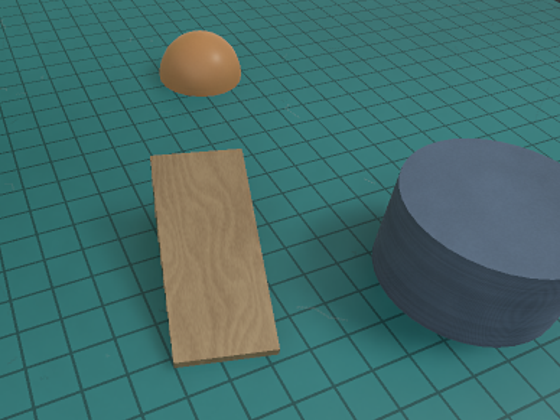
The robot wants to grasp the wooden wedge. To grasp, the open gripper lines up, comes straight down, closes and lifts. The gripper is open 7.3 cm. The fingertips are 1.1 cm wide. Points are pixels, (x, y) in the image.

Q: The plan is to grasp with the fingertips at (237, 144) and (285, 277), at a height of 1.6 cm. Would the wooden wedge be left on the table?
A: Yes
